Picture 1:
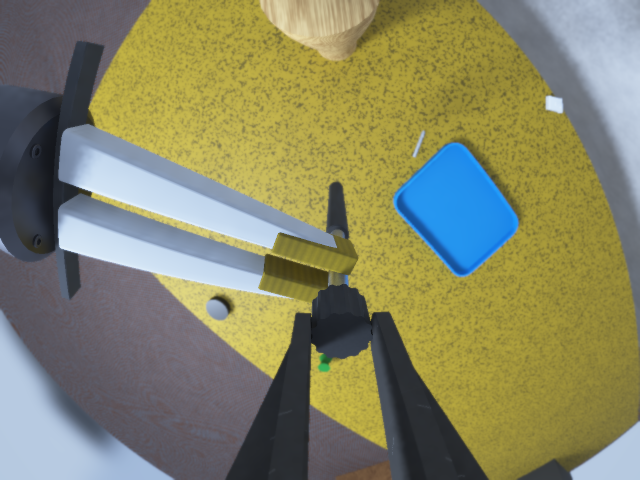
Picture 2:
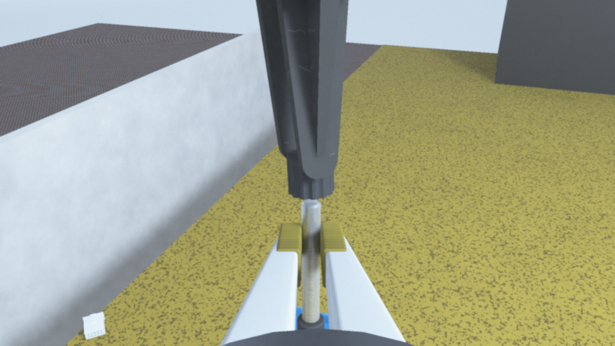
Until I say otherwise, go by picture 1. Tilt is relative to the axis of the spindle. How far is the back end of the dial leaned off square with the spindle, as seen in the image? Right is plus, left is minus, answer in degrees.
3°
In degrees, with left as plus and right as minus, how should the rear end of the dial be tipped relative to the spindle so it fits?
+3°
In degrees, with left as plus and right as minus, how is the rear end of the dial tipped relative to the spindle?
-3°
